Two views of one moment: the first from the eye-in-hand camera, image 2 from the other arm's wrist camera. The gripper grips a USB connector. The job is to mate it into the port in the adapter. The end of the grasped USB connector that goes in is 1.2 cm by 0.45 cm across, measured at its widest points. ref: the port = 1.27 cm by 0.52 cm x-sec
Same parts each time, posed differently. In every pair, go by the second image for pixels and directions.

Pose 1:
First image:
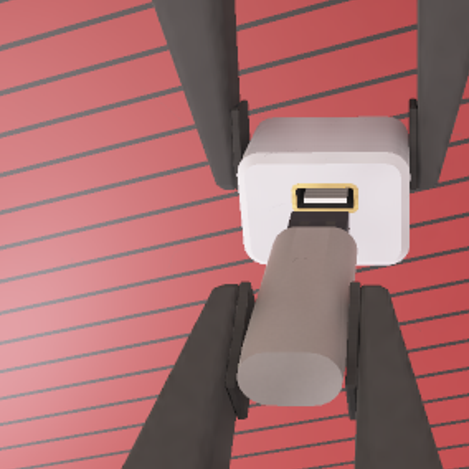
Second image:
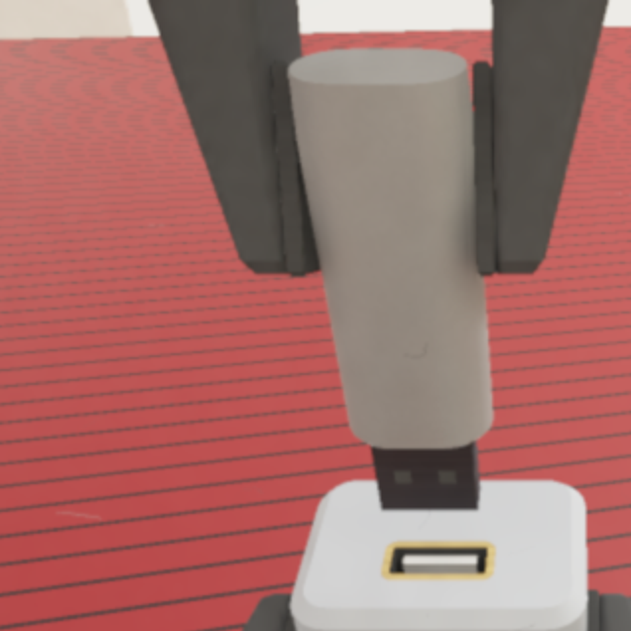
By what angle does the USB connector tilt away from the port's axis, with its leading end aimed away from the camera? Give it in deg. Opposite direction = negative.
0
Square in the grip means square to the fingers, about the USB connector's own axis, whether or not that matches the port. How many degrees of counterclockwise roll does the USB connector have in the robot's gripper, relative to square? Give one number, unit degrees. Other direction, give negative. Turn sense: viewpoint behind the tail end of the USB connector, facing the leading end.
0
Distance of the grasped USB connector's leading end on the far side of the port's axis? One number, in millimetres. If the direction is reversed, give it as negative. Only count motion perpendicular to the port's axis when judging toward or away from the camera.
0
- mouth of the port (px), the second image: (439, 560)
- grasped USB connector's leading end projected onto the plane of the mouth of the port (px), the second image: (439, 560)

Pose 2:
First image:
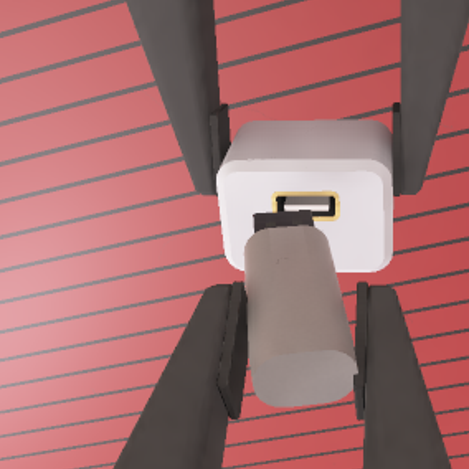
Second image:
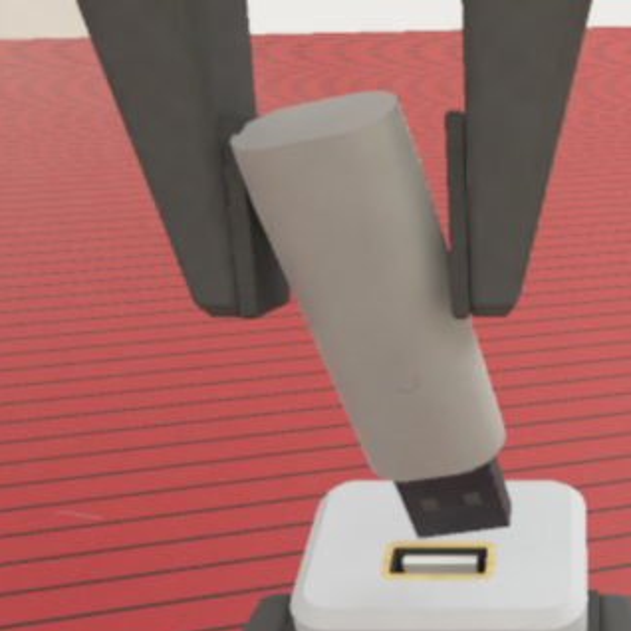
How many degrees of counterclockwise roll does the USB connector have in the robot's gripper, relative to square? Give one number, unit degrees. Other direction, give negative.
-1
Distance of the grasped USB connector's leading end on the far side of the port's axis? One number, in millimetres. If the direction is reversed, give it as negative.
-1
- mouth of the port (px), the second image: (439, 560)
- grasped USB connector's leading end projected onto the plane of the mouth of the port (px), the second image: (469, 563)

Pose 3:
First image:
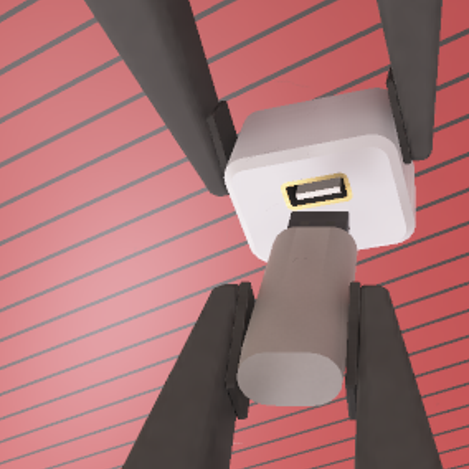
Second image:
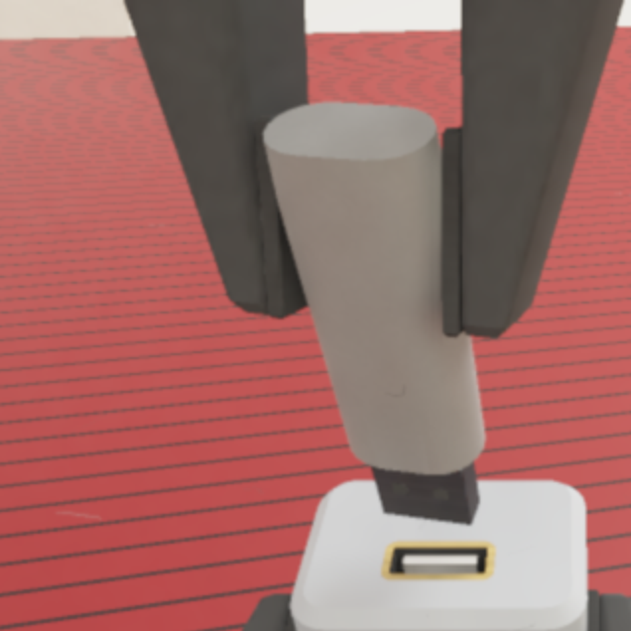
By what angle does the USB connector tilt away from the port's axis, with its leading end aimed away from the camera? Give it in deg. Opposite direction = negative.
6
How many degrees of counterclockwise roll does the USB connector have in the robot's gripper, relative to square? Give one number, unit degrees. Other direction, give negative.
0
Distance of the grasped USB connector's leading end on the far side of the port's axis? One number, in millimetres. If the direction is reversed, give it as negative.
3
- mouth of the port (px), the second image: (439, 560)
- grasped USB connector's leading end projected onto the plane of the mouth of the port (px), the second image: (436, 543)

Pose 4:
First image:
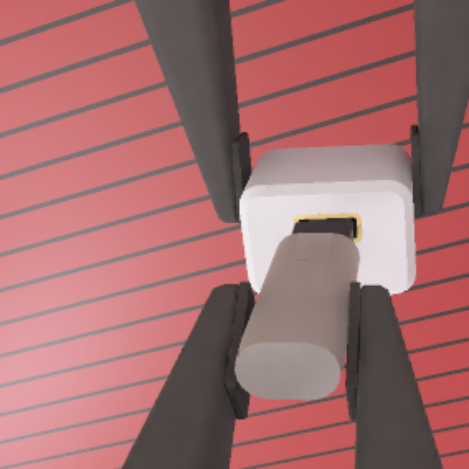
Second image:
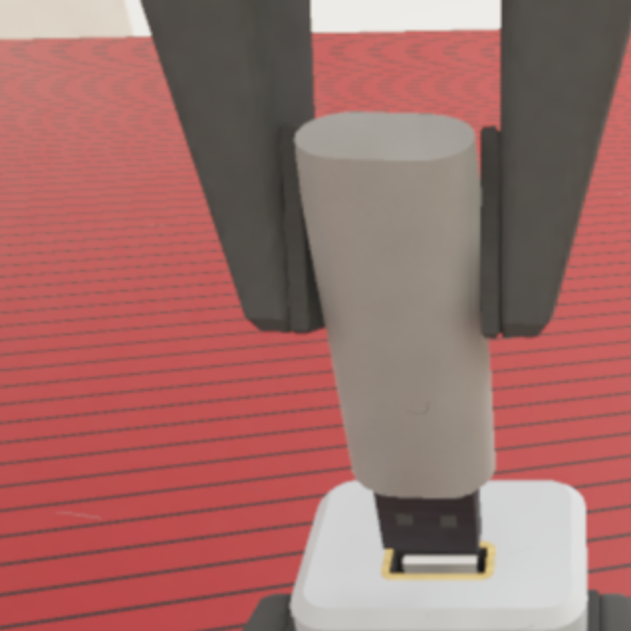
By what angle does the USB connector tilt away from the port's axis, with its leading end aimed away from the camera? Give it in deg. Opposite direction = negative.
3
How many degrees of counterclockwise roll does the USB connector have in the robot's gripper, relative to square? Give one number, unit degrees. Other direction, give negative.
0
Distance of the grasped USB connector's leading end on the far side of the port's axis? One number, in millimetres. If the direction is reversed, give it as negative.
-3
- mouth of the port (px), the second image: (439, 560)
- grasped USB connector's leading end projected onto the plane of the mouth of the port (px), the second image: (437, 574)

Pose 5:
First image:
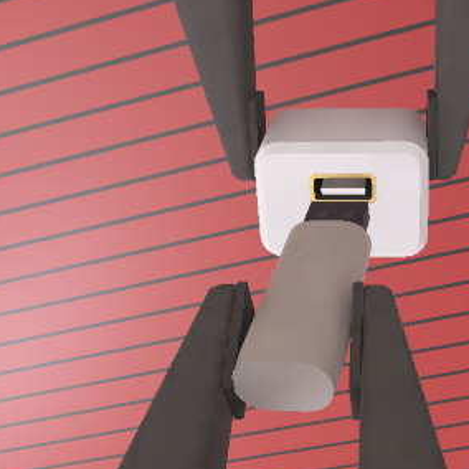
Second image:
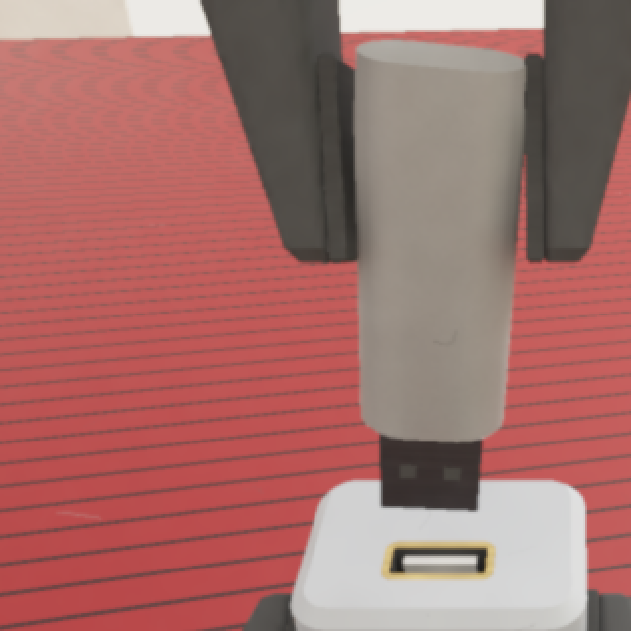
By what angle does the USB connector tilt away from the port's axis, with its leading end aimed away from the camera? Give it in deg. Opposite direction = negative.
-4
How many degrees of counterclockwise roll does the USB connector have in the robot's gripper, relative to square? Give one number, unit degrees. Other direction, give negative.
4
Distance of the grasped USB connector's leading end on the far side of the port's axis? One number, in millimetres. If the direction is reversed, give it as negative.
0
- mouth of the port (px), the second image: (439, 560)
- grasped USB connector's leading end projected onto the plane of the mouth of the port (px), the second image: (437, 560)
